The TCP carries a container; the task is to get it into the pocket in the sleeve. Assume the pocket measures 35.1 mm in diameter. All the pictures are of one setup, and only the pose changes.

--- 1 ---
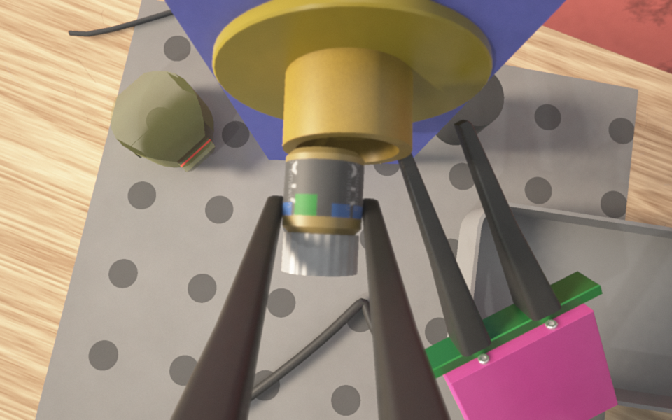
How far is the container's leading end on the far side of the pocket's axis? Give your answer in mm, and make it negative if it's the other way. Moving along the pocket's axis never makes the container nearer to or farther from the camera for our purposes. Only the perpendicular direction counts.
-8

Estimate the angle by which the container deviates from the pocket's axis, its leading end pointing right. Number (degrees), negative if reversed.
1

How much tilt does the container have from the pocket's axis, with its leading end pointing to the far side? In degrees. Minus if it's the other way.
-3

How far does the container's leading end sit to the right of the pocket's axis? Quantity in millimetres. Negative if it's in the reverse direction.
-7

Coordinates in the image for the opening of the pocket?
(347, 151)

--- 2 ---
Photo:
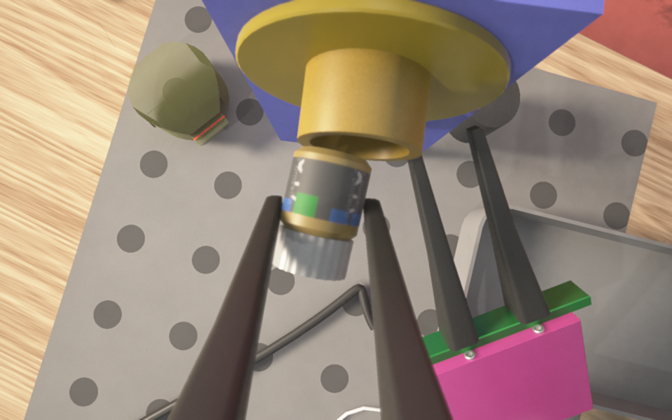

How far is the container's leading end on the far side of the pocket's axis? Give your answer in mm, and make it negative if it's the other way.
-13

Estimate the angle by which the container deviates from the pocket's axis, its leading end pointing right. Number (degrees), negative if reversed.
6

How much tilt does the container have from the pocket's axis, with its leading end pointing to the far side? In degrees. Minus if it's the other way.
-3

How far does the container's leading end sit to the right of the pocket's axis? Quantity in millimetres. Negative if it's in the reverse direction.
-8

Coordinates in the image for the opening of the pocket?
(358, 148)

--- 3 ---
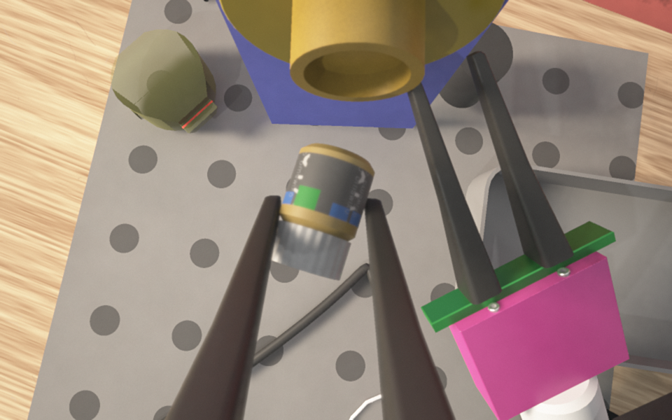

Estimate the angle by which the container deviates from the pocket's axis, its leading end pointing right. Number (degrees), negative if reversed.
16

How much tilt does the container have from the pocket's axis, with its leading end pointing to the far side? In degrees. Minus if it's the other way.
2

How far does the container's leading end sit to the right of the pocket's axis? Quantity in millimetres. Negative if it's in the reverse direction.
-5

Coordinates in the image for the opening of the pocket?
(356, 77)
